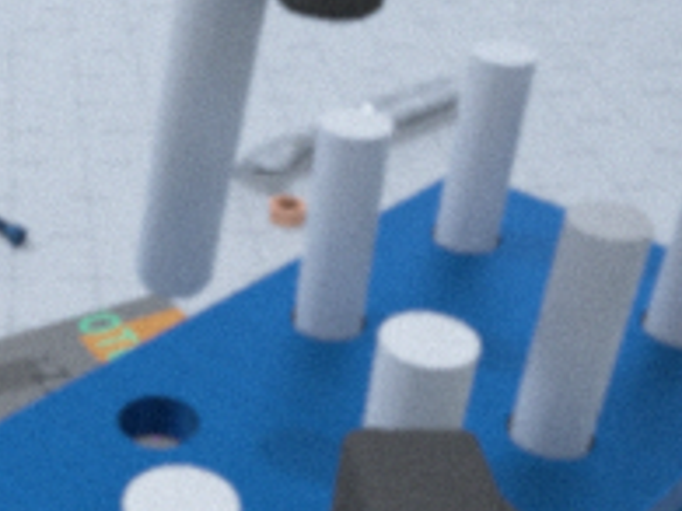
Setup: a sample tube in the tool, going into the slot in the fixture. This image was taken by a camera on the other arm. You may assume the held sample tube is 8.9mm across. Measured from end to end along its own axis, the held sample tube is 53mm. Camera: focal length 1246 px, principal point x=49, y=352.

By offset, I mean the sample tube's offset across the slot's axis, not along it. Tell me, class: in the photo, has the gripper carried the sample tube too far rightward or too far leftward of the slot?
It has carried it too far rightward.
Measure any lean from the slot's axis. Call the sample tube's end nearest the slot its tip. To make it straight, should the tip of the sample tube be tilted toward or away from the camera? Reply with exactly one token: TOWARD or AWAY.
TOWARD
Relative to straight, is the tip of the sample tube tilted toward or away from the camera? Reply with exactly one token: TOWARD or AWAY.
AWAY
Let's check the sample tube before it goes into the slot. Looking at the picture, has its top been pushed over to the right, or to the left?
Right
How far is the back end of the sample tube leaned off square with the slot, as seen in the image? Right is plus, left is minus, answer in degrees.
5°
